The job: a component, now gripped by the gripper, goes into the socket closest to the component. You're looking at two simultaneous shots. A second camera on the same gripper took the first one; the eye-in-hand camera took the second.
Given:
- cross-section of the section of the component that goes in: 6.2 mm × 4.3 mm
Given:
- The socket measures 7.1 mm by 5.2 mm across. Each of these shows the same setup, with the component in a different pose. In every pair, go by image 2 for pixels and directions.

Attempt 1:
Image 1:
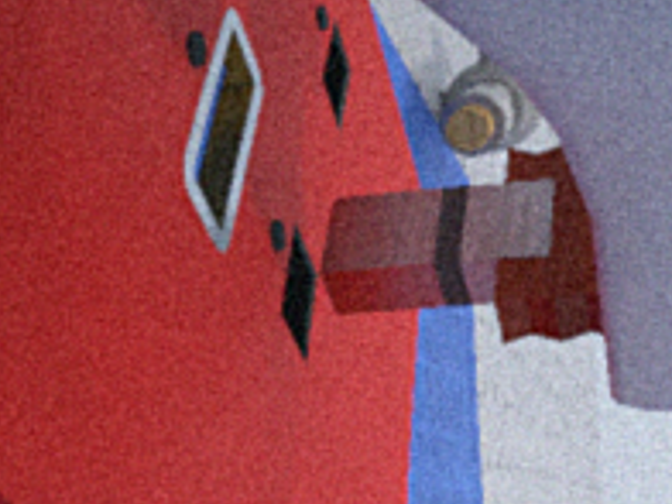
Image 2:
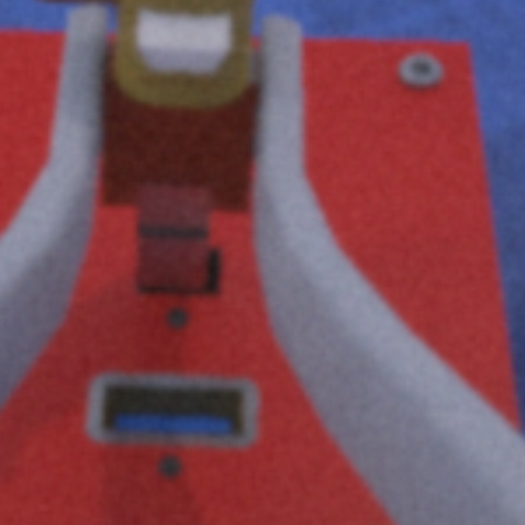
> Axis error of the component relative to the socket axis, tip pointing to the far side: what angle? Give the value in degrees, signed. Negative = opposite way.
0

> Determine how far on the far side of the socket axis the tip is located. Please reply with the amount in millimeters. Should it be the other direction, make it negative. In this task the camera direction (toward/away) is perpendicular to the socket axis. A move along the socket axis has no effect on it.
-2

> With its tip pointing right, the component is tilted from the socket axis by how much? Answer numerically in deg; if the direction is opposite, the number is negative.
-2

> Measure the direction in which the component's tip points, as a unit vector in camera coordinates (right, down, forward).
[-0.03, 0.72, 0.69]

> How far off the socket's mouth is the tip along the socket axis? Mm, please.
3 mm

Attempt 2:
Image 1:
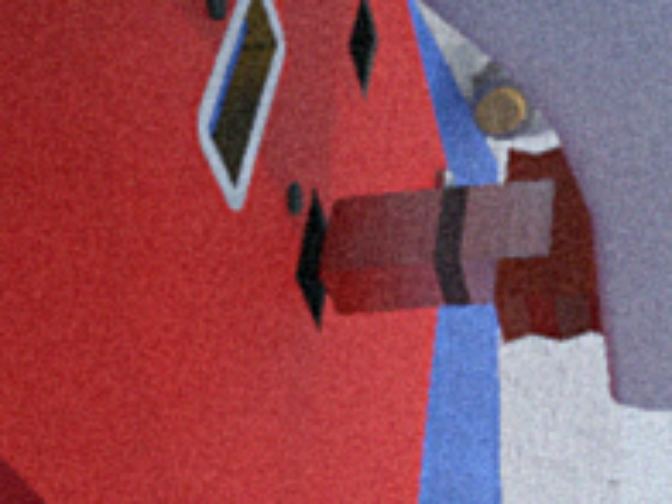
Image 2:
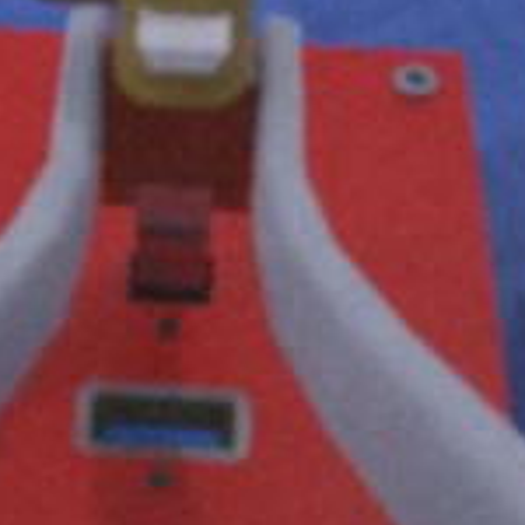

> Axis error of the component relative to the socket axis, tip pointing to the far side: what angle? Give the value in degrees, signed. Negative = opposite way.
0

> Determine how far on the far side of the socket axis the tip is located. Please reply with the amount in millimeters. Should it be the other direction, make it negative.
0

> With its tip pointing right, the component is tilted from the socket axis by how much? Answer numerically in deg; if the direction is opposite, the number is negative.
0

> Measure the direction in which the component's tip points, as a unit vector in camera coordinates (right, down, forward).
[-0.03, 0.72, 0.69]

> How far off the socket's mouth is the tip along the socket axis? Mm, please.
1 mm
